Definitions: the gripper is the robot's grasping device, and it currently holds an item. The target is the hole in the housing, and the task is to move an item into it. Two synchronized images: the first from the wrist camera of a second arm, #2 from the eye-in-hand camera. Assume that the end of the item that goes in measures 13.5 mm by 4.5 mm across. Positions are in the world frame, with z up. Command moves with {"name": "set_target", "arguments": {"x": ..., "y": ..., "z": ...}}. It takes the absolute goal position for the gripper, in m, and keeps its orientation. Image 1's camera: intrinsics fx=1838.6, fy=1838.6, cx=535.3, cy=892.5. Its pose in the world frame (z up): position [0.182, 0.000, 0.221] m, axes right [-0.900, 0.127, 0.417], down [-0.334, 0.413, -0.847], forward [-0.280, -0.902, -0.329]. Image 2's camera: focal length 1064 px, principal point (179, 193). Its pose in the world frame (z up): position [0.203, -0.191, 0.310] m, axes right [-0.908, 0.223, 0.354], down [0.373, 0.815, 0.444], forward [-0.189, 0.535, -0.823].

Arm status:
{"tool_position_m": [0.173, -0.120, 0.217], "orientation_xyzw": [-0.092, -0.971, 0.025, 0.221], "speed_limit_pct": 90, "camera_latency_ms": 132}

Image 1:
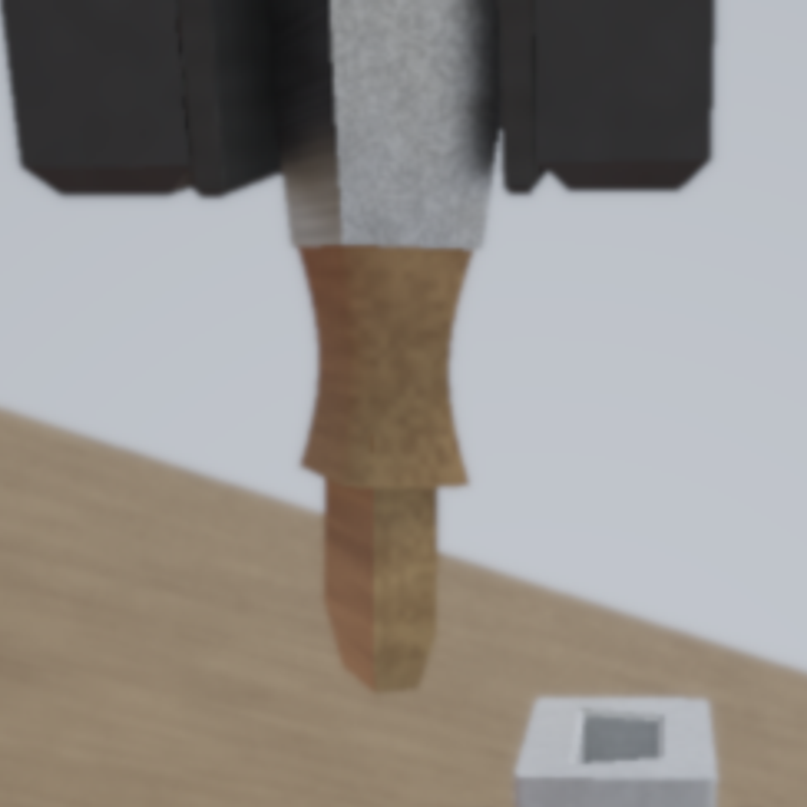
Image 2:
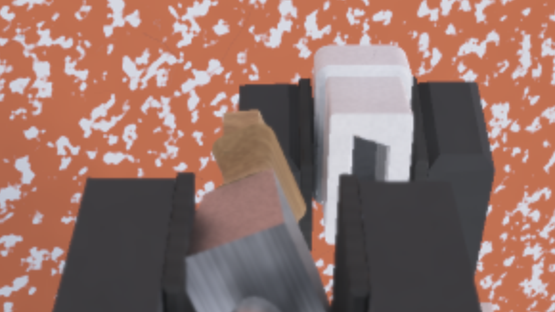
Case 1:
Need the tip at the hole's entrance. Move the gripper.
{"name": "set_target", "arguments": {"x": 0.160, "y": -0.109, "z": 0.222}}
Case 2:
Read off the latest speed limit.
90%
